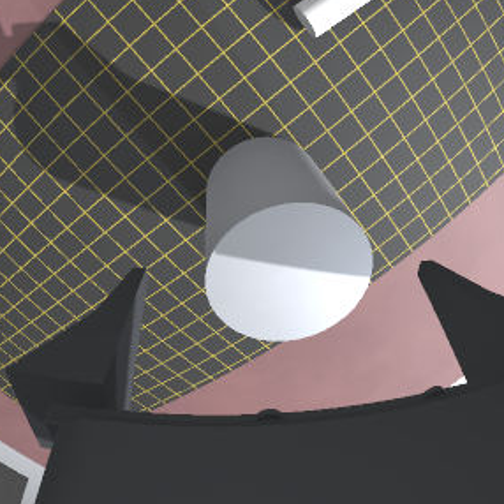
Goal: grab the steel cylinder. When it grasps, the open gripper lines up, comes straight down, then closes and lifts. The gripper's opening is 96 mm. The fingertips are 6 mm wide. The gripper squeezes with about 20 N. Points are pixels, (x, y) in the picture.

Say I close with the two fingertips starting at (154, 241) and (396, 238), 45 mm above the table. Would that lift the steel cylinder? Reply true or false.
true
